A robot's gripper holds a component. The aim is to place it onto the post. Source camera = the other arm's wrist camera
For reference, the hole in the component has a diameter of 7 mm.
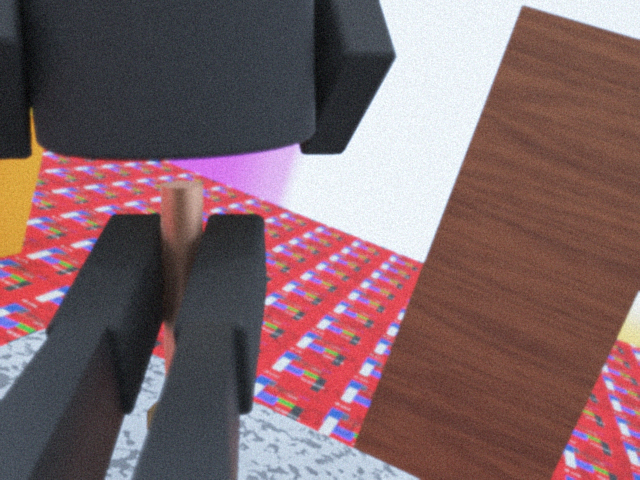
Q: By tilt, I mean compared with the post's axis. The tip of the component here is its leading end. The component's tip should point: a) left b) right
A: a
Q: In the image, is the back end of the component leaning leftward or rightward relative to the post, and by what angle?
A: Leftward, 3°
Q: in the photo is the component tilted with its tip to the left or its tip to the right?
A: right
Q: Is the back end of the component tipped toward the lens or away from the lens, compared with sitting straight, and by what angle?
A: Toward the lens, 2°
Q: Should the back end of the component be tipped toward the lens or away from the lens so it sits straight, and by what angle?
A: Away from the lens, 2°
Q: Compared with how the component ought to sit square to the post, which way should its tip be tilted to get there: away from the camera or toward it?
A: Toward it
